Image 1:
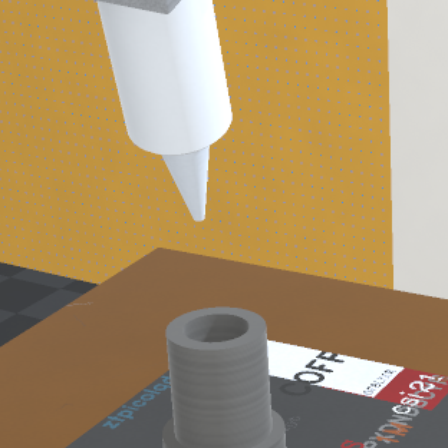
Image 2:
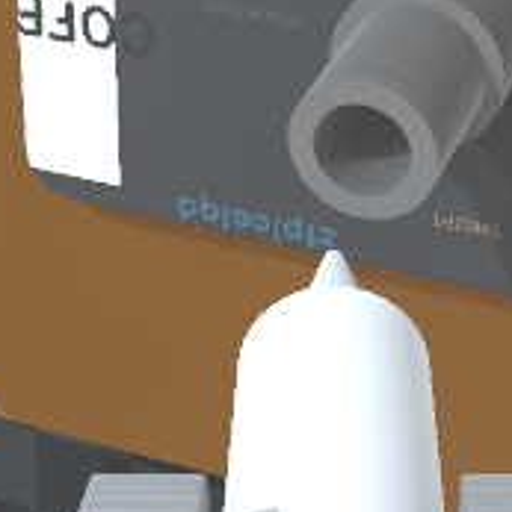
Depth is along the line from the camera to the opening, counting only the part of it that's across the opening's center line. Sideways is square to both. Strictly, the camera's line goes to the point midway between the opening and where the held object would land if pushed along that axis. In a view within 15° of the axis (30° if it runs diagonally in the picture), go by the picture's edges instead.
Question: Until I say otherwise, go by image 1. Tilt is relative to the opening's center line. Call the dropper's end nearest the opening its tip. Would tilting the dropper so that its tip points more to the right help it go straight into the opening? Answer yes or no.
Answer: no
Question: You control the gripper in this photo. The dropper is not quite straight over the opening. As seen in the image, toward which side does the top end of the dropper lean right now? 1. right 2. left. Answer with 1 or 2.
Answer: 2
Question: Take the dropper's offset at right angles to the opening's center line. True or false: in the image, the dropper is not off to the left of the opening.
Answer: False
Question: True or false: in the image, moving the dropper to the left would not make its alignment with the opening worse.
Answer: False
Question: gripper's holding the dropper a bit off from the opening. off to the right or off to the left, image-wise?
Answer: to the left
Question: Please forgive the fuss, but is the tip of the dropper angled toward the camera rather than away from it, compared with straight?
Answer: No
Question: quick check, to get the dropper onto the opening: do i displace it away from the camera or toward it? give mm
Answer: away from the camera, 4 mm
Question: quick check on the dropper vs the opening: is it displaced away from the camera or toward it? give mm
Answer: toward the camera, 4 mm
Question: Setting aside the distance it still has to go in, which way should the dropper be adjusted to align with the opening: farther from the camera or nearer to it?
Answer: Farther
